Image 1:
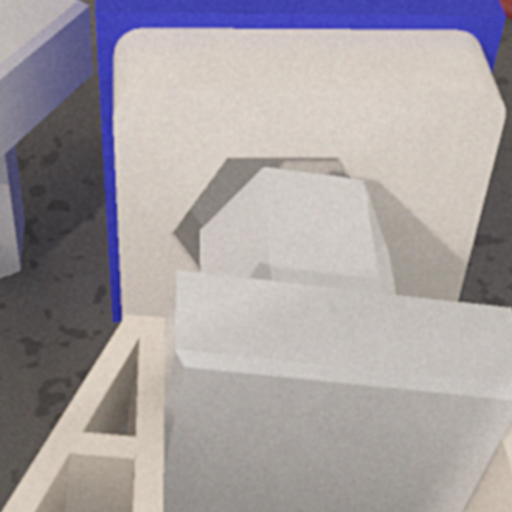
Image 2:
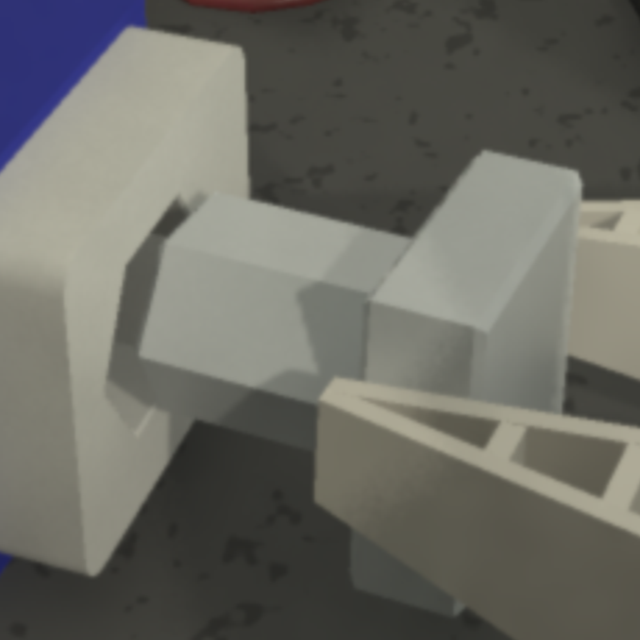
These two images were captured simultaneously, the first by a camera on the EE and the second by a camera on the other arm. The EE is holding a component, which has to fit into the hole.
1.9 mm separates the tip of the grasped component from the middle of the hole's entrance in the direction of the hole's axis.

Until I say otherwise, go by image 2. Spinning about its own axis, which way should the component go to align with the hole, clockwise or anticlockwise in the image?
It should go anticlockwise.
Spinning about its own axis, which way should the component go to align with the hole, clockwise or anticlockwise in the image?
It should go anticlockwise.
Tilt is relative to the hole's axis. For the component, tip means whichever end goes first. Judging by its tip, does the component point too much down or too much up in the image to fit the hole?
up
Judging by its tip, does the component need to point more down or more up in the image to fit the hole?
down
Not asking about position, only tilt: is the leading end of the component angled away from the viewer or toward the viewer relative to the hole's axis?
away
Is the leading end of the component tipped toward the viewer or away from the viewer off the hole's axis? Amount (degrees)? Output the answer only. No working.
1.9° away
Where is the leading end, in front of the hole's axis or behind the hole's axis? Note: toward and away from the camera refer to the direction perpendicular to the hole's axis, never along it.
behind
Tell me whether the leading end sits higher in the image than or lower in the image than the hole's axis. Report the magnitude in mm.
2.3 mm higher
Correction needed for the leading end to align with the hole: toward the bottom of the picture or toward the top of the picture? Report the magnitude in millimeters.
2.3 mm down
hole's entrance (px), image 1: [276, 234]
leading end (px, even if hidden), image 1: [295, 236]
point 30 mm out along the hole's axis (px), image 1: [302, 414]
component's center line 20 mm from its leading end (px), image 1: [305, 352]
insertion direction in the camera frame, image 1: [-0.07, -0.75, 0.66]
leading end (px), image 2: [181, 297]
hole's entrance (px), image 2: [157, 315]
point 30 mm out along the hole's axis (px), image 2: [423, 375]
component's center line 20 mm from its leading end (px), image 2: [353, 342]
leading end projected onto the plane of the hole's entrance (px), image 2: [165, 294]
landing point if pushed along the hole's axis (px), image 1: [293, 226]
